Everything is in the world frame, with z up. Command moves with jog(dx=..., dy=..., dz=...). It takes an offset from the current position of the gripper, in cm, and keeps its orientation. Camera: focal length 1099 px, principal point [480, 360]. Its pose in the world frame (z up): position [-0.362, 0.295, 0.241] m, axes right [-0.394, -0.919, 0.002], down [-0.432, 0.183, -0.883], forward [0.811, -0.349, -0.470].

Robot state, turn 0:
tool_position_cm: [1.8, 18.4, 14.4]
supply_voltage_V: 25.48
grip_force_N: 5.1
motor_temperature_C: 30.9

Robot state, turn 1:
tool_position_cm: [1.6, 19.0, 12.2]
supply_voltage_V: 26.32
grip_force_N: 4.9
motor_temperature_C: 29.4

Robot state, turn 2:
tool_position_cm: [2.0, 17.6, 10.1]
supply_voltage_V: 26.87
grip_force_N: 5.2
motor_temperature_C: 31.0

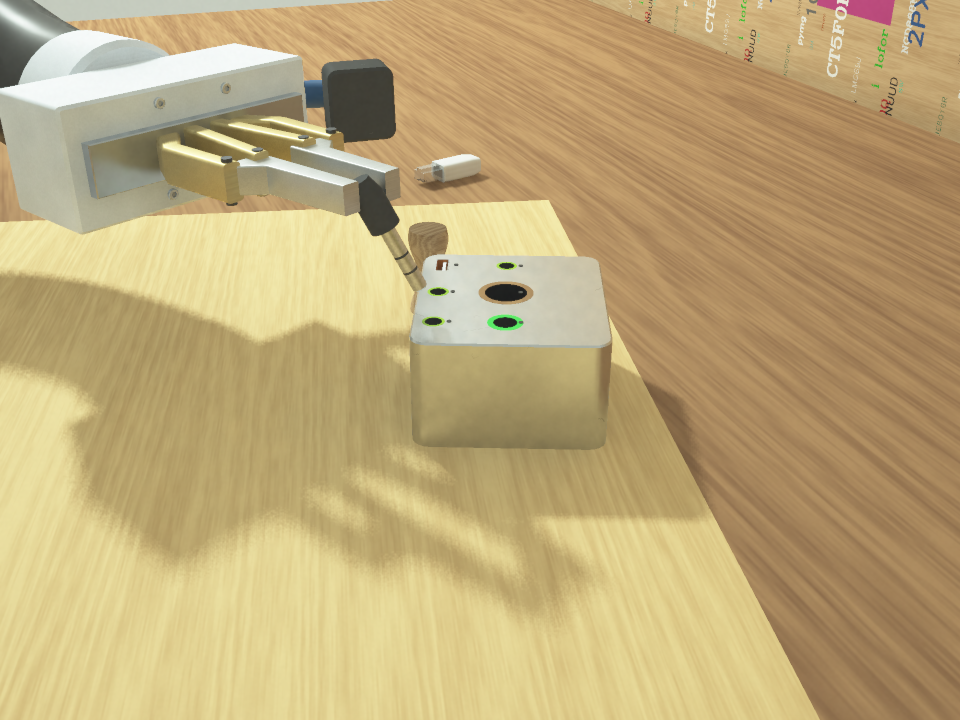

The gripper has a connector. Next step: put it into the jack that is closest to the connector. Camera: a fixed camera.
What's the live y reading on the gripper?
17.6 cm
